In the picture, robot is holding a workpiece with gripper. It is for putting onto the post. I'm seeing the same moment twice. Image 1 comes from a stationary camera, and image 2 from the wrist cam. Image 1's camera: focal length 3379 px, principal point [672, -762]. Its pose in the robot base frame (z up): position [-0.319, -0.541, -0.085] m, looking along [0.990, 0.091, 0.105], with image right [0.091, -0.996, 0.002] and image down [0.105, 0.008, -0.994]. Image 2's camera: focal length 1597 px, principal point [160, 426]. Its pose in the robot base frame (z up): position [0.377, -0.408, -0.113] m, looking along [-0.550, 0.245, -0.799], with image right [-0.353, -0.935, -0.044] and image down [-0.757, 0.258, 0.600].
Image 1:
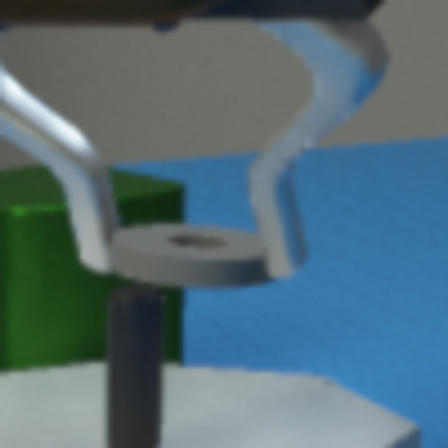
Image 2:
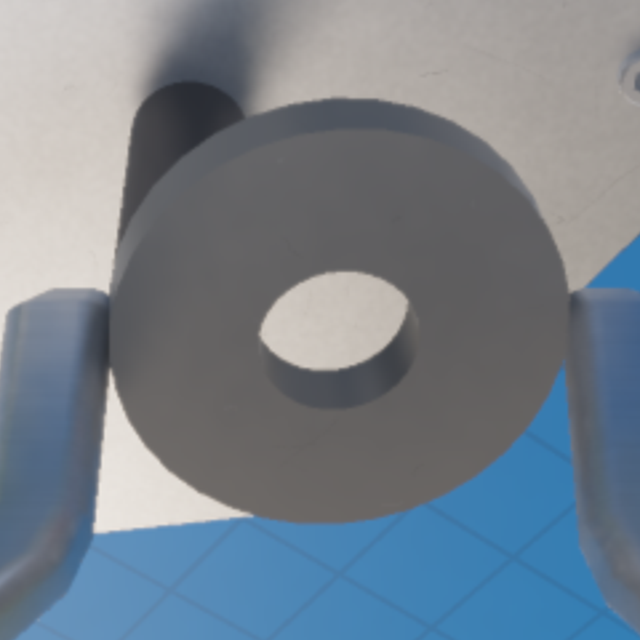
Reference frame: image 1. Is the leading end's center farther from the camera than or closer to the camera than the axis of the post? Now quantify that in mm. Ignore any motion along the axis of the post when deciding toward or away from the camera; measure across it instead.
3.7 mm closer

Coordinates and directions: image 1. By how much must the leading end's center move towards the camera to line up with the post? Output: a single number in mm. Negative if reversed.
-3.7

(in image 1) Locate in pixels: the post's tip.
[136, 289]

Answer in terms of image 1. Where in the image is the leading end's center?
[194, 270]

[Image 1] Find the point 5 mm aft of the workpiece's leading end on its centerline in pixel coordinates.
[197, 243]

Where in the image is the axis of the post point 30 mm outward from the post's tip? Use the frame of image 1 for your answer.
[139, 125]

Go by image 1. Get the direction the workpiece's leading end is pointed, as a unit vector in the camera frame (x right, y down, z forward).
[-0.09, 0.99, -0.11]

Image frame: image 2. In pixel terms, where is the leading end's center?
[330, 304]

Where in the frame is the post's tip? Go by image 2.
[178, 306]

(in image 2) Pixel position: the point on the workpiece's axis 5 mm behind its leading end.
[338, 340]

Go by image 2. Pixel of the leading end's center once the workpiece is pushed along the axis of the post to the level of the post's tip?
[328, 276]

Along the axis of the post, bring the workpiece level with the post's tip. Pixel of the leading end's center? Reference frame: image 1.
[194, 291]

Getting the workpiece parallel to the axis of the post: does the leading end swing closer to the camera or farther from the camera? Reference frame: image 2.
Closer
